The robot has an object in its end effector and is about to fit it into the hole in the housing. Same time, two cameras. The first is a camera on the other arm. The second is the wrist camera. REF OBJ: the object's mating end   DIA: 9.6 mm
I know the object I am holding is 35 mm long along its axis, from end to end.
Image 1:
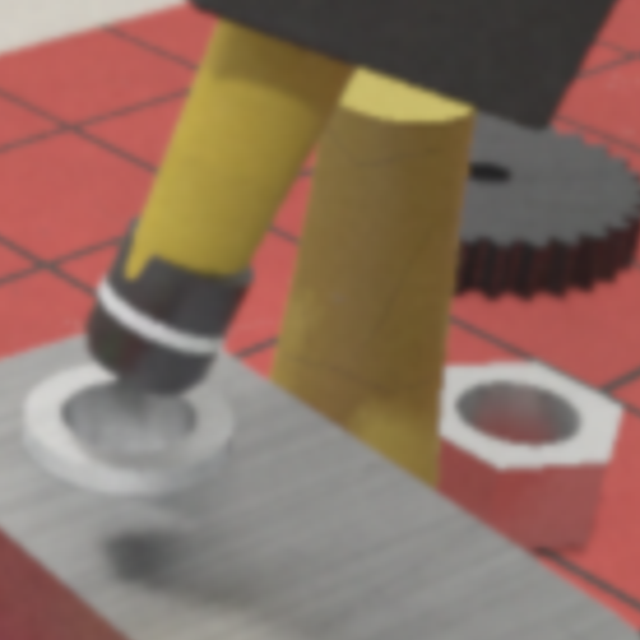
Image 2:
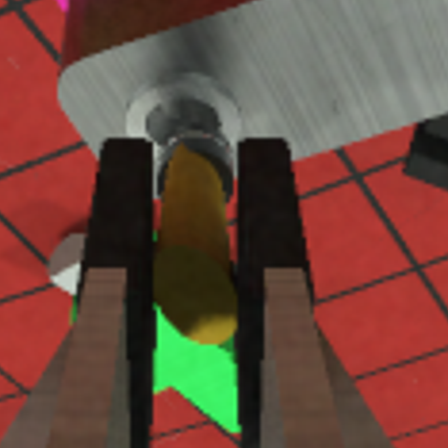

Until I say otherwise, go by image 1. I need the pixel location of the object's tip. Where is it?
(138, 365)

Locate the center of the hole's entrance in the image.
(128, 415)

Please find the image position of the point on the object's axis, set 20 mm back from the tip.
(258, 110)

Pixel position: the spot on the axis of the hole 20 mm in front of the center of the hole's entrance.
(148, 160)

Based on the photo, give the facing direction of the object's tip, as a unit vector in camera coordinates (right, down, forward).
[-0.37, 0.79, 0.50]

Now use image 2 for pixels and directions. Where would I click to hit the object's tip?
(195, 152)

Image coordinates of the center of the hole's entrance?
(183, 125)

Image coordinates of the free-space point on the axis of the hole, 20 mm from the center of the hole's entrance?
(183, 240)

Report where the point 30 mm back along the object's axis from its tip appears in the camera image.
(195, 272)

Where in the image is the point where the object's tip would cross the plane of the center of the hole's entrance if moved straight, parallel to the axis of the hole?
(194, 125)

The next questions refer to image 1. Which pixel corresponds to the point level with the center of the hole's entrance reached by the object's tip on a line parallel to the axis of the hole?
(133, 426)

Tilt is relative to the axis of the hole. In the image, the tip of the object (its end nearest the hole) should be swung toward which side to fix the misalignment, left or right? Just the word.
right

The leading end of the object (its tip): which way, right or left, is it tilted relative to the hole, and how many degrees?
Left, 19°

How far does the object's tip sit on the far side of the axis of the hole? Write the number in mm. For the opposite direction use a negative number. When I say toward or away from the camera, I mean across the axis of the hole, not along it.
-1.5

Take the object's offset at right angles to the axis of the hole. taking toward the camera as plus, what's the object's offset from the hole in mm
+1.5 mm

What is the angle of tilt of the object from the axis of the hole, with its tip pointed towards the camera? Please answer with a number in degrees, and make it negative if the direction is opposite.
6

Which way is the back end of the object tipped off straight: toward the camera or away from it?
The back end is tipped away from the camera.
